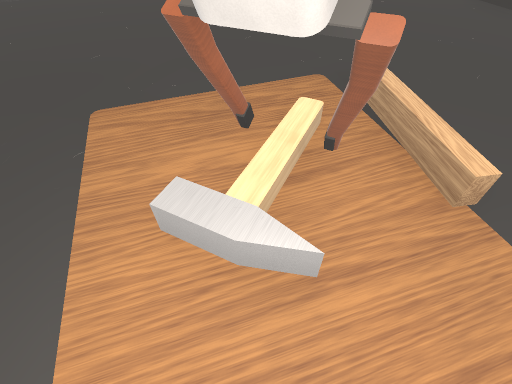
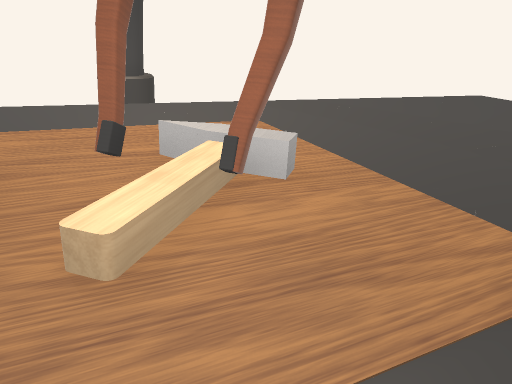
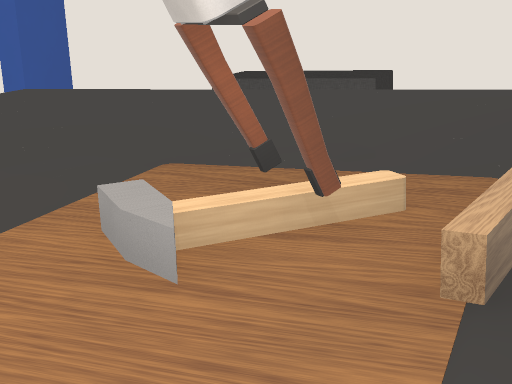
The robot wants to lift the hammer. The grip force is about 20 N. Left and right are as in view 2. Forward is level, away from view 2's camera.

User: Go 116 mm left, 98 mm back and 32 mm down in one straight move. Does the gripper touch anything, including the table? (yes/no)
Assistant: yes
